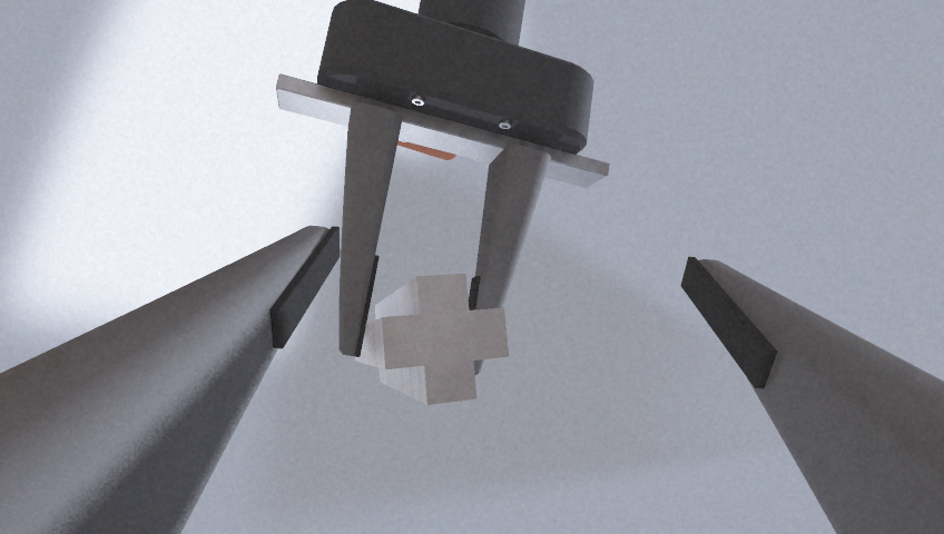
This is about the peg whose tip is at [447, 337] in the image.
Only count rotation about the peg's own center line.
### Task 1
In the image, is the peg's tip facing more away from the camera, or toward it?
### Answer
toward
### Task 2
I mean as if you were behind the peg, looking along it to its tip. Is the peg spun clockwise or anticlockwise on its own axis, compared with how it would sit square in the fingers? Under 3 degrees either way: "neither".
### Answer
clockwise
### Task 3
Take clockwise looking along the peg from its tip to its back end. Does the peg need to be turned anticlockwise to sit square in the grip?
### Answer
no
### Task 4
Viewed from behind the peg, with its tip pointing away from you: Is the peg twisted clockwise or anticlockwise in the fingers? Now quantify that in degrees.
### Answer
15 degrees clockwise
